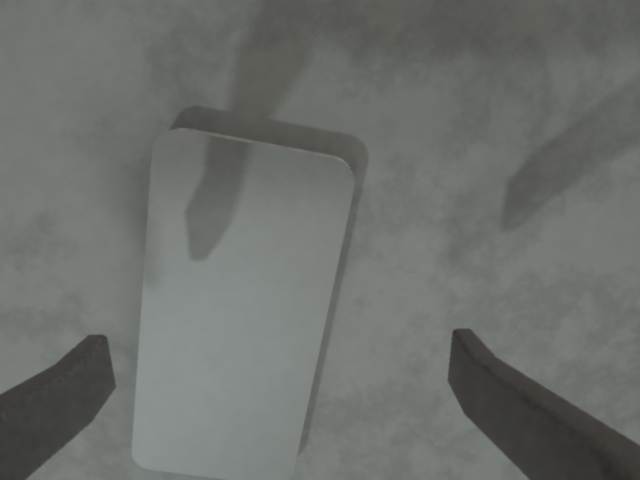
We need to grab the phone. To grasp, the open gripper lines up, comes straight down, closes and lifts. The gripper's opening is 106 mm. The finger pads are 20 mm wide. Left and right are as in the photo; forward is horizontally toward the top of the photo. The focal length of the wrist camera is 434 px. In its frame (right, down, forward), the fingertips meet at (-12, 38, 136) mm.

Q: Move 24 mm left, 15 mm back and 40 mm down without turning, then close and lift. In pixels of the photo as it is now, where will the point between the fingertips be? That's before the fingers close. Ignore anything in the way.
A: (230, 336)

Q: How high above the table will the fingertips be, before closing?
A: 6 mm

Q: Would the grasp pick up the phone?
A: Yes.

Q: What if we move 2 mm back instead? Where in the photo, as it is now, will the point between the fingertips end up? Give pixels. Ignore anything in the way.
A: (282, 365)

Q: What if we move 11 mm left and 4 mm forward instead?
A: (247, 349)
